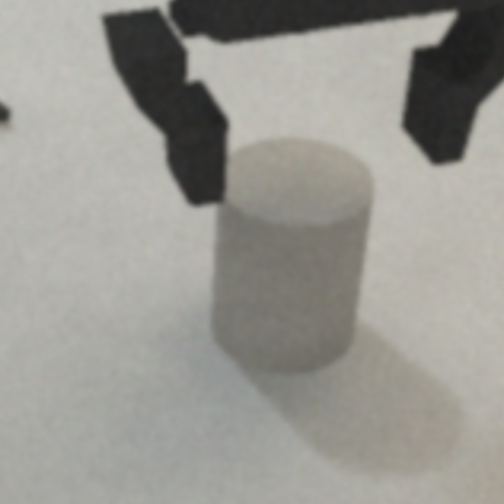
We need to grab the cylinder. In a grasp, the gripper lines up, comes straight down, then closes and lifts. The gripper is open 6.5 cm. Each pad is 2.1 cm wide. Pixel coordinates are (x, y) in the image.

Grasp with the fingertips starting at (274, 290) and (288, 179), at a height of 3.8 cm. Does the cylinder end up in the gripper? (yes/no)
yes
